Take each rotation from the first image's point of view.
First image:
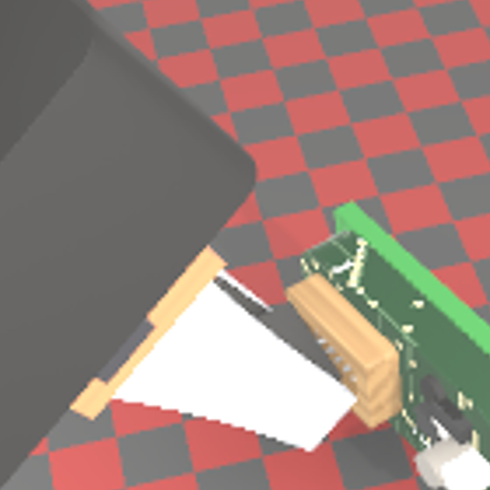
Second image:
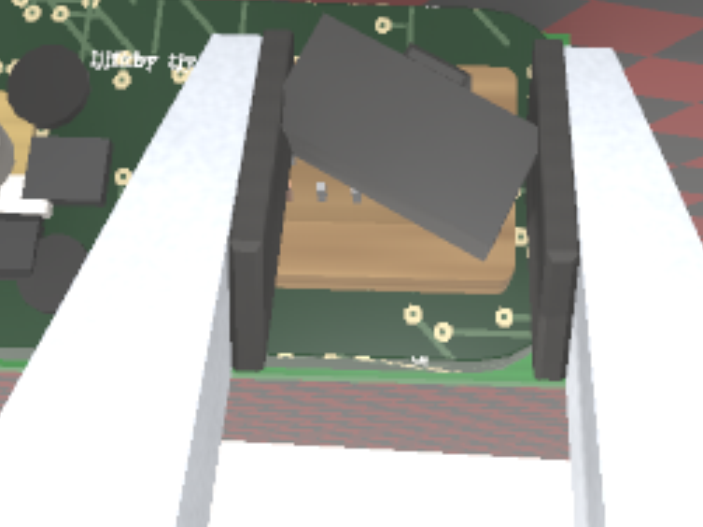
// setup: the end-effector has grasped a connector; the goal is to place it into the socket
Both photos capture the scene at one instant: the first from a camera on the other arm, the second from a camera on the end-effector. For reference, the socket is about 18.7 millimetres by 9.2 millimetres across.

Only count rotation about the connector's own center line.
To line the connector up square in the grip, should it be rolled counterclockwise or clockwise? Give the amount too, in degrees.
26.1° counterclockwise

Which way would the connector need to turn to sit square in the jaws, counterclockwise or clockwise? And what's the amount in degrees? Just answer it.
26.1° counterclockwise
